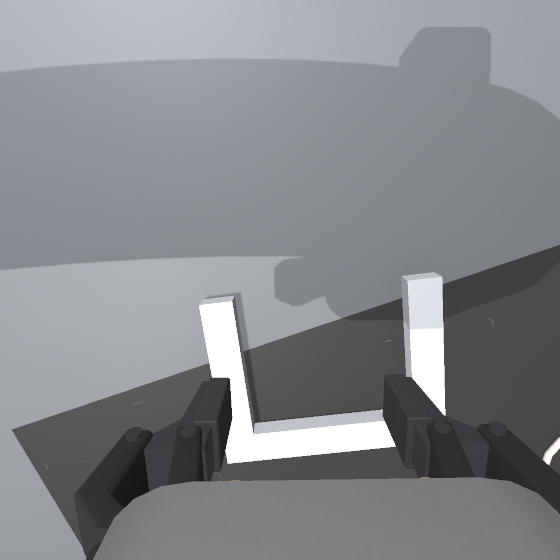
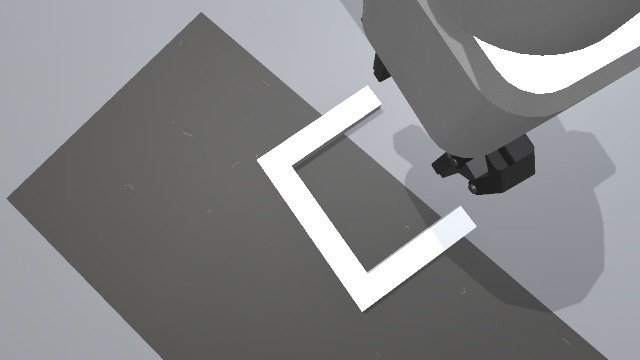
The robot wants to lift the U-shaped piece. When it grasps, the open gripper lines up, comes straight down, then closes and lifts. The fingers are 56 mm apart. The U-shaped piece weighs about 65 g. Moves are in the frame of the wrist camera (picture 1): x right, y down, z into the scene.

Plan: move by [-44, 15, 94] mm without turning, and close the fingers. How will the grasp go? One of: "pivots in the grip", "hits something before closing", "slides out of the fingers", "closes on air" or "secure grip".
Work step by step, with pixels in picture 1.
Open fingertips: [180, 375] and [270, 373]
Their height above the table: 6 mm
Way in: clear.
The fingers overlap it by 5 mm from their tips.
Width at the pads: 20 mm
Once gripped, the pads press on it head-on.
Weight: about 65 g
Center of mass: [328, 392], 62 mm horizontally from the middle of where it's gripped
The pads can hold that.
Answer: secure grip

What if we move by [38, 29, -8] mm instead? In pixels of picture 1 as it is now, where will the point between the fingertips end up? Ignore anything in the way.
[417, 488]

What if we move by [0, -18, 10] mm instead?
[305, 345]

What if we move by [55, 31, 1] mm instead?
[455, 481]

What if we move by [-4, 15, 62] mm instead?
[290, 390]

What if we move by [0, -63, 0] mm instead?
[307, 226]

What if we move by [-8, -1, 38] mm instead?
[283, 370]

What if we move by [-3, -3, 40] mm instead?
[294, 364]
